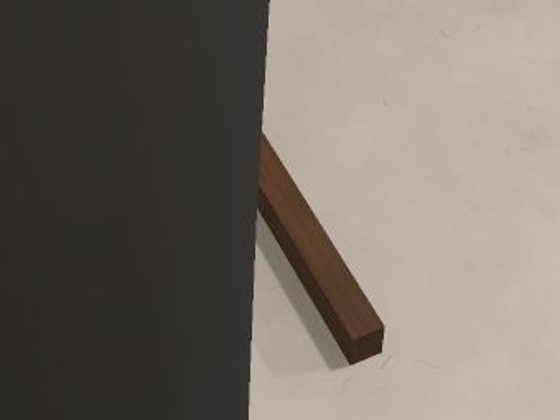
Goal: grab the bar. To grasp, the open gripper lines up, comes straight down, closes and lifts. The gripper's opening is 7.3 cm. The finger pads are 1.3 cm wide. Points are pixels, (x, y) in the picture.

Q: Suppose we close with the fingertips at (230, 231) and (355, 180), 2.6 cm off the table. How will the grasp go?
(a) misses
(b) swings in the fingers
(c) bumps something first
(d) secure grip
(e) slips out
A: a
